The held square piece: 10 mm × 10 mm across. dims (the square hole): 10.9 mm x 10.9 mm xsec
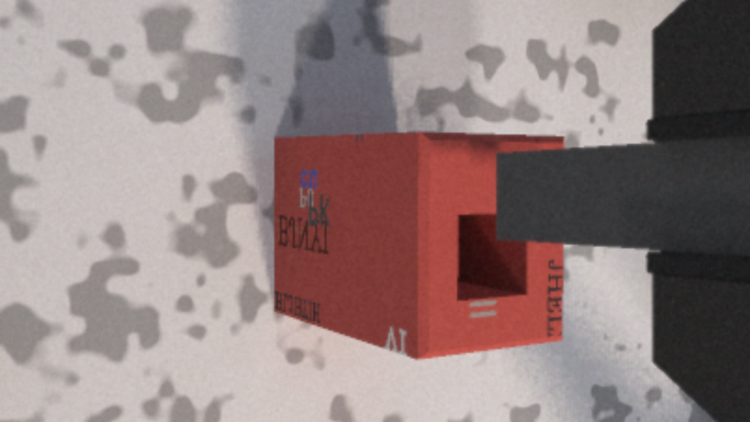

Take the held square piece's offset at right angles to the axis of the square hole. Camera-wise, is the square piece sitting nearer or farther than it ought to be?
nearer

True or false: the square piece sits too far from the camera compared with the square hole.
False

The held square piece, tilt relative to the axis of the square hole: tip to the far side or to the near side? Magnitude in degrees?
1° to the far side

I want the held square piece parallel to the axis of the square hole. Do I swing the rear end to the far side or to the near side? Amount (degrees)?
1° to the far side

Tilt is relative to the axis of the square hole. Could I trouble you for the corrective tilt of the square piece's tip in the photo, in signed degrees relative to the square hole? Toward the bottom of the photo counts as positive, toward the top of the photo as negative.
-2°

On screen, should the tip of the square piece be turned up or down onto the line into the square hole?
up
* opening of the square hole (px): [493, 255]
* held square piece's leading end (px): [531, 196]
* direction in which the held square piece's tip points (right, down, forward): [-0.58, 0.00, 0.81]
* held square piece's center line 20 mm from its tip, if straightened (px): [650, 202]
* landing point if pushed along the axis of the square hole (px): [478, 193]
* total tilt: 2°
